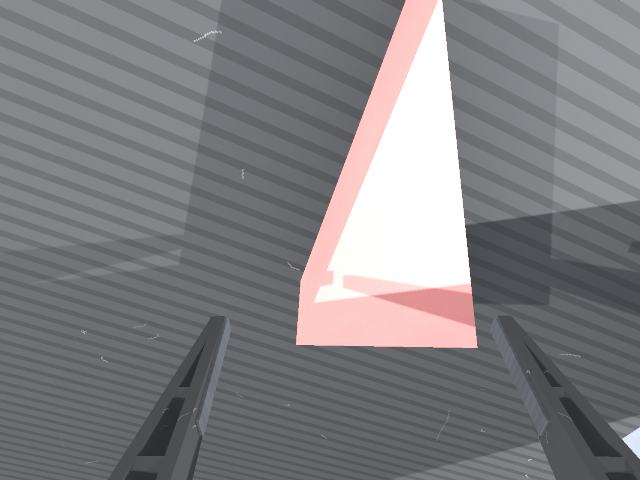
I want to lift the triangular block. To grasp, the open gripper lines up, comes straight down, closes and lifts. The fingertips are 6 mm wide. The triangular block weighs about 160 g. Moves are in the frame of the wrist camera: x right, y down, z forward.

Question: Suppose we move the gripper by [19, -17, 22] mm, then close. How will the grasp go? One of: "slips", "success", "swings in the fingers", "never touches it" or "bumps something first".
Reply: never touches it

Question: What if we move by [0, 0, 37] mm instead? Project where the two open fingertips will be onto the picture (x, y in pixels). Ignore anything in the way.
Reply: [251, 303] and [449, 302]

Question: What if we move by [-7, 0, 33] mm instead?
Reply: [230, 304] and [433, 304]

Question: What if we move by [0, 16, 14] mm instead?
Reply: [239, 365] and [473, 364]
